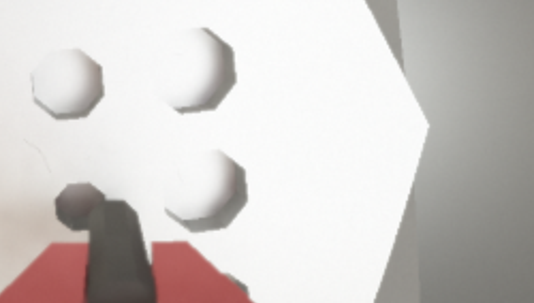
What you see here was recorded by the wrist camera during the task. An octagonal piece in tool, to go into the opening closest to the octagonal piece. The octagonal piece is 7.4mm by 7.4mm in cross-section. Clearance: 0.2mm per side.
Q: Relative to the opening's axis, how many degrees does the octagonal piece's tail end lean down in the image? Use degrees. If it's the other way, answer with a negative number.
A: 0

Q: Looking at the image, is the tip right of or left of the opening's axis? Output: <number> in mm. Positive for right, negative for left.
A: 4.9

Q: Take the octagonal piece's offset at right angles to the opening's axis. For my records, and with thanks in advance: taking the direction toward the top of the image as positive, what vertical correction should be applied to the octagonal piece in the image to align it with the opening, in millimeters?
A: +2.5 mm

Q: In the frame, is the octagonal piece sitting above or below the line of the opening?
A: Below

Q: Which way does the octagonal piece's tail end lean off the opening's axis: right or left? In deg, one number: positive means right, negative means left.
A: -3

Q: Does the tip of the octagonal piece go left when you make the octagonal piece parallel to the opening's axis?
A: Yes

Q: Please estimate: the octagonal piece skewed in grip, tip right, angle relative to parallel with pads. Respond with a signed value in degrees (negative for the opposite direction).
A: -2

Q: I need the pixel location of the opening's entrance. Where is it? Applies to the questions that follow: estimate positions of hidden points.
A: (80, 206)

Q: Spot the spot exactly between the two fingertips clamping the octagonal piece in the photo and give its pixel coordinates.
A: (119, 255)

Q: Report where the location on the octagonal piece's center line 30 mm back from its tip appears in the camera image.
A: (120, 283)

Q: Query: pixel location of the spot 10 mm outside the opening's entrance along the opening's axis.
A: (83, 223)

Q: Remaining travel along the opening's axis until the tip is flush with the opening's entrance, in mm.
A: Unclear when looking along the axis: roughly 0 to 3 mm. A side view would settle it.

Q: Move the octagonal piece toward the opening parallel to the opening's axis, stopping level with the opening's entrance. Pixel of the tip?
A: (113, 221)
